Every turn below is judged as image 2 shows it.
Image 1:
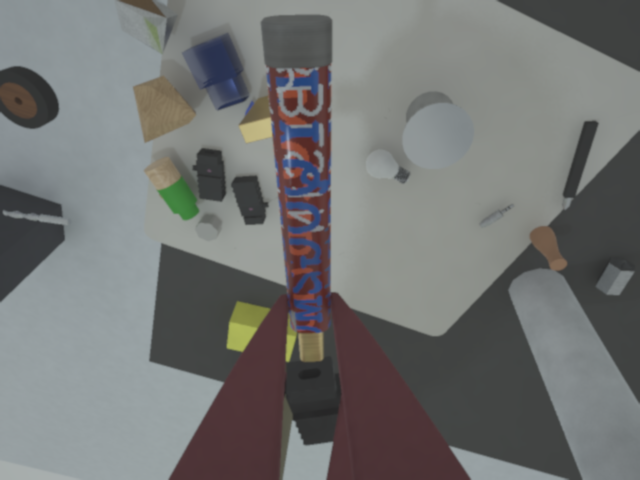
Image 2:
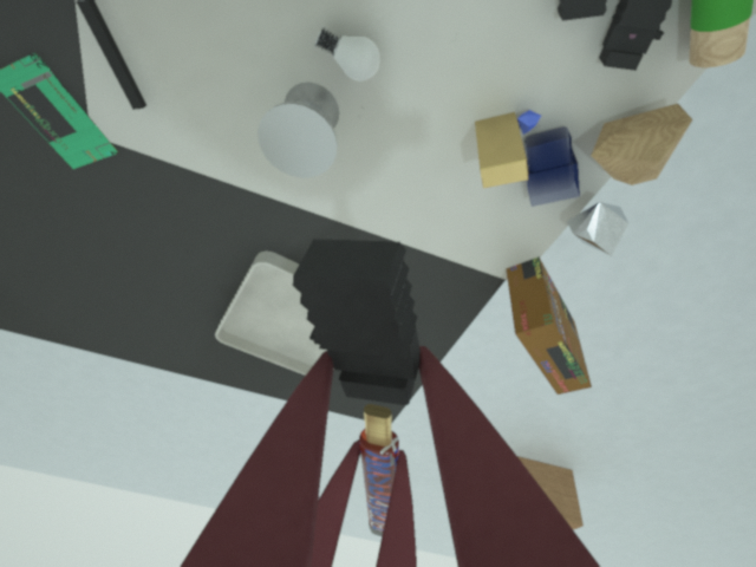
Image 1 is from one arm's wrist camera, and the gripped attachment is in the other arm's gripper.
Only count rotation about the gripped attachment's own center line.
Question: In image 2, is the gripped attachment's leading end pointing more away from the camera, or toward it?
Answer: away

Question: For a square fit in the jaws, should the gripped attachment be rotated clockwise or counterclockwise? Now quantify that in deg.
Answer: counterclockwise, 17 degrees
